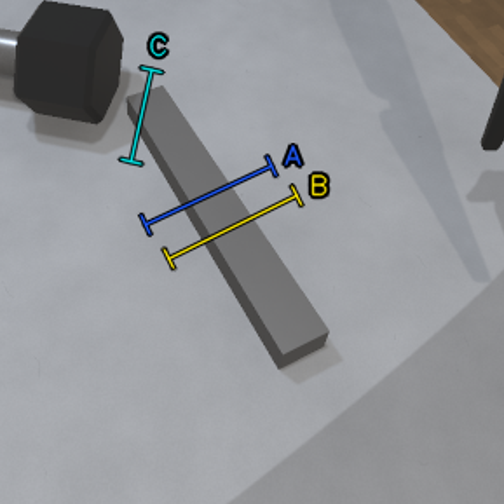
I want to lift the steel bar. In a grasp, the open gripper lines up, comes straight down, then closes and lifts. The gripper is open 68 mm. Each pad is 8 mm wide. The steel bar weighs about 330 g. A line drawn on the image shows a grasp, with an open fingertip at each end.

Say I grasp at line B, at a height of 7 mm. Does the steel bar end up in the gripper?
Yes.
